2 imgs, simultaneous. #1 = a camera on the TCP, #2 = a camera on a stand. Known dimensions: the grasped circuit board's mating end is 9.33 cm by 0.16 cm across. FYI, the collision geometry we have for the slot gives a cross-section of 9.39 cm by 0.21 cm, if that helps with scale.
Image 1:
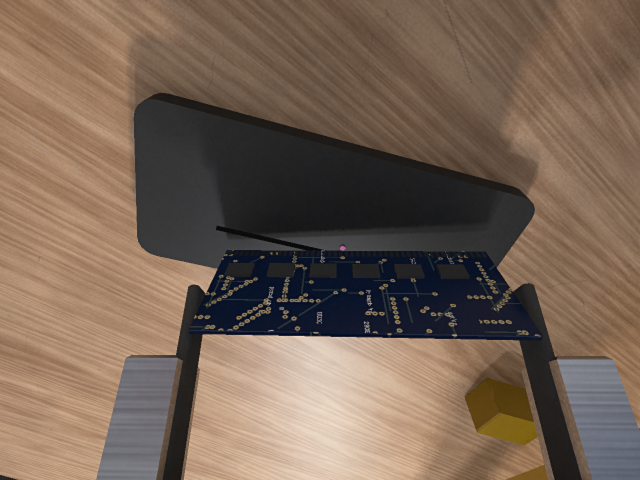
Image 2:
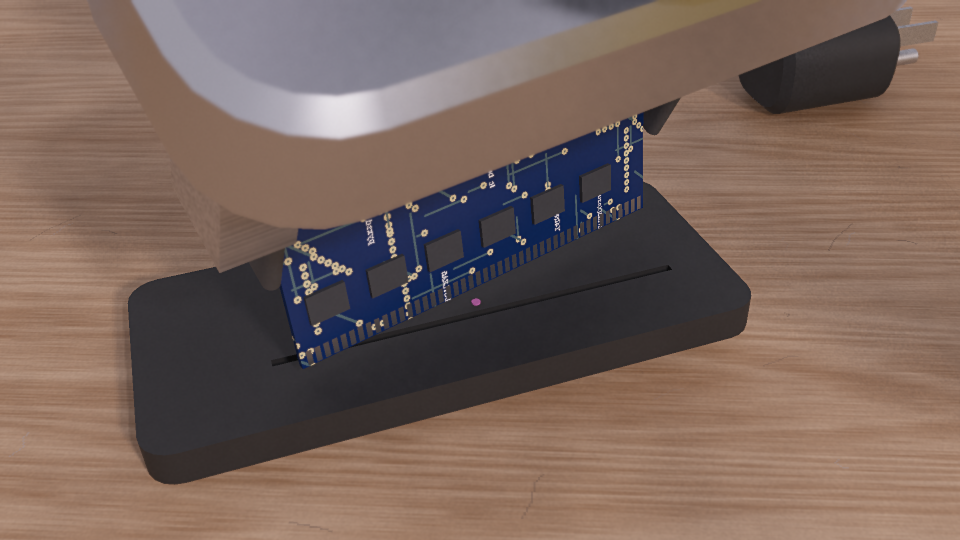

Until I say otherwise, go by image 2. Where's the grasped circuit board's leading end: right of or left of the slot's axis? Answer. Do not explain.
right
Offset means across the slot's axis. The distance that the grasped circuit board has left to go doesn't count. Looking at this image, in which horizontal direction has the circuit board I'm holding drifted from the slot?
To the right.
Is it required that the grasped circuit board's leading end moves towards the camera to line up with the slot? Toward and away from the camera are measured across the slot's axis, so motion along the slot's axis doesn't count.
yes
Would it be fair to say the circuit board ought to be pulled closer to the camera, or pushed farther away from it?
pulled
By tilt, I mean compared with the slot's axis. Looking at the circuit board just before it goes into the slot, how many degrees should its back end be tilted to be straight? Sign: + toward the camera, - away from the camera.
+2°
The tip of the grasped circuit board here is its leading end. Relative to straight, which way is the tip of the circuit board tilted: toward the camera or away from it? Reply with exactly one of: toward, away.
toward
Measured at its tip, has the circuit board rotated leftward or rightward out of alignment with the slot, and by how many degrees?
Rightward, 3°
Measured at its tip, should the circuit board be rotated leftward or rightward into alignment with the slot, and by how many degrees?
Leftward, 3°
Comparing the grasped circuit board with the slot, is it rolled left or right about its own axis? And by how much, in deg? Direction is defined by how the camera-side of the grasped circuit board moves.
16° right
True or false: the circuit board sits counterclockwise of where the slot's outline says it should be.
True.
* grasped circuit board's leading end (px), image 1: (353, 252)
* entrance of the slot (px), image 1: (339, 255)
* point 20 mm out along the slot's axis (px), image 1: (341, 291)
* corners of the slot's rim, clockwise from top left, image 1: (221, 226), (449, 278), (446, 282), (221, 231)
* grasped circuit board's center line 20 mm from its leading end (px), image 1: (356, 286)
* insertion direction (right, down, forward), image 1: [0.02, -0.58, 0.82]
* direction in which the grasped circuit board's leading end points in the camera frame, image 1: [0.05, -0.52, 0.85]
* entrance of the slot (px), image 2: (481, 312)
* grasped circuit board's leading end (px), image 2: (486, 280)
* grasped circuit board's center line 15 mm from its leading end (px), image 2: (480, 223)
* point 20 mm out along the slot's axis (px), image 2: (478, 238)
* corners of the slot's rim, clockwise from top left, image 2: (279, 358), (660, 266), (665, 271), (281, 364)
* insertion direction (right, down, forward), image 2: [0.03, 0.80, 0.59]
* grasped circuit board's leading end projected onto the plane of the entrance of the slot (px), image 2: (487, 294)
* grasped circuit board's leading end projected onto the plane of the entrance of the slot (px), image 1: (352, 245)
